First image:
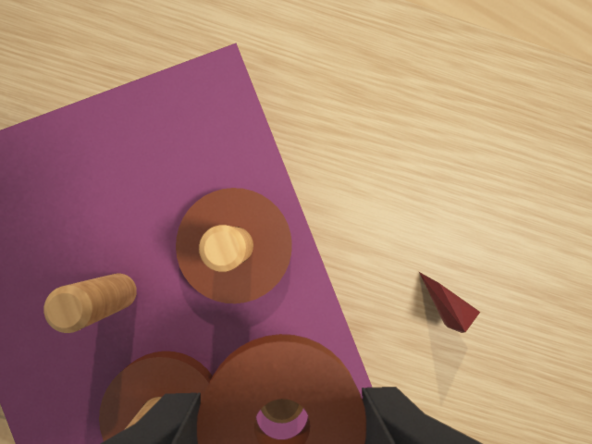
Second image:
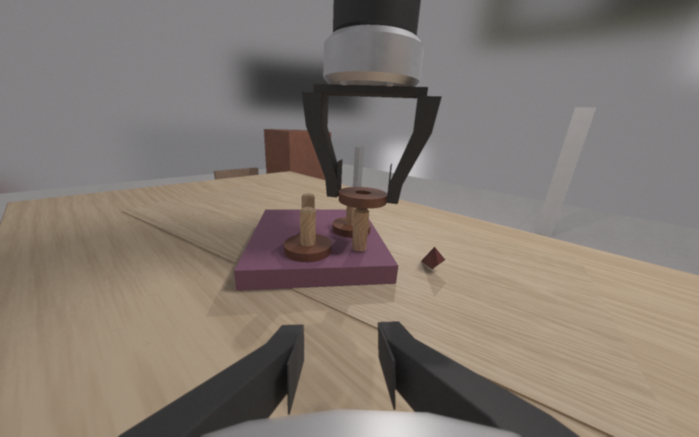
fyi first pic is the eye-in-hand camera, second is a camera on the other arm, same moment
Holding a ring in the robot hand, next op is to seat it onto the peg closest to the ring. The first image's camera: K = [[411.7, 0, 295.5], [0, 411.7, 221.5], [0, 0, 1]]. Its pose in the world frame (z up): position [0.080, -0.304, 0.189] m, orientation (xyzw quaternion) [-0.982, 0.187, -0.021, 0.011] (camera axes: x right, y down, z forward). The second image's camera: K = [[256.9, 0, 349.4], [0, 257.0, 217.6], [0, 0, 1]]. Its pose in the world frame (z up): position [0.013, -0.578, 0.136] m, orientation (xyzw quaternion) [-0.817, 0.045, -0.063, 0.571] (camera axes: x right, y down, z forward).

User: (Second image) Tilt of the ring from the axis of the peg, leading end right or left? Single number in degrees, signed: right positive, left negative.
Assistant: 0
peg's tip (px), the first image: [281, 402]
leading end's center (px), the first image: [282, 413]
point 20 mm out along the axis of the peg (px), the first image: [282, 434]
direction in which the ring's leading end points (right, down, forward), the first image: [-0.04, 0.03, 1.00]
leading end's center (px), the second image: [362, 201]
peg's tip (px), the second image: [361, 208]
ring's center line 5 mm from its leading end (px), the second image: [362, 196]
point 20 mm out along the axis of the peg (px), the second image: [363, 188]
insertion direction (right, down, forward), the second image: [-0.05, 0.94, 0.34]
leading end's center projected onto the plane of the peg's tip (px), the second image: [361, 208]
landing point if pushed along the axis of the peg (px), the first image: [282, 402]
